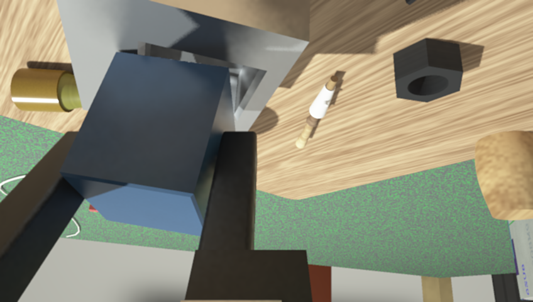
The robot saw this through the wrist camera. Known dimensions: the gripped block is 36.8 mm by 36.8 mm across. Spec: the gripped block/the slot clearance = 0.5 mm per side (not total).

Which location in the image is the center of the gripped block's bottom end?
(182, 93)
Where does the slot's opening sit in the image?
(195, 87)
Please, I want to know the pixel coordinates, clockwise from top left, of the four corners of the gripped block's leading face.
(120, 51), (227, 67), (233, 127), (147, 114)
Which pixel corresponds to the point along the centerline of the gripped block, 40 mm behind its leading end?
(147, 195)
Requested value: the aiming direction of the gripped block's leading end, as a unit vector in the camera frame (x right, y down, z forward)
[0.17, -0.86, 0.48]
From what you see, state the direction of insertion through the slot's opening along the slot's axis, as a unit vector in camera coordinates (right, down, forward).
[0.06, -0.93, 0.37]
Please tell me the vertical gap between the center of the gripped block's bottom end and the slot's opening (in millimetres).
4 mm
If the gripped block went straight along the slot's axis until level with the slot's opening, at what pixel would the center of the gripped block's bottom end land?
(184, 83)
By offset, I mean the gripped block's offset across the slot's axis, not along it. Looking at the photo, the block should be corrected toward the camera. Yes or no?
No
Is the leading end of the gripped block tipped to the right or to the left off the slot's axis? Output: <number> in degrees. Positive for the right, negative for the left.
8
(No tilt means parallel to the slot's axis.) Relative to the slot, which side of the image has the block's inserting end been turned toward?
Right
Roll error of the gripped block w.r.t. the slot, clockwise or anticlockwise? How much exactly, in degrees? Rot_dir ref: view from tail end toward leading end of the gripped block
anticlockwise, 18 deg
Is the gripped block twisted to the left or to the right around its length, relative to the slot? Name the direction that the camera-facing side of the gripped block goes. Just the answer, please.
left
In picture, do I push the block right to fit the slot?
Yes
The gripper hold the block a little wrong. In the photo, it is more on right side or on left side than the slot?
Left side
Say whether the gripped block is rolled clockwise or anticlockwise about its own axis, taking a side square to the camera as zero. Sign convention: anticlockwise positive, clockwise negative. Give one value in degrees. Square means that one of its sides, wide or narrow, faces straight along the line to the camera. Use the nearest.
21
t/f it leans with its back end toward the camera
true
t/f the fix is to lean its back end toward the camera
false
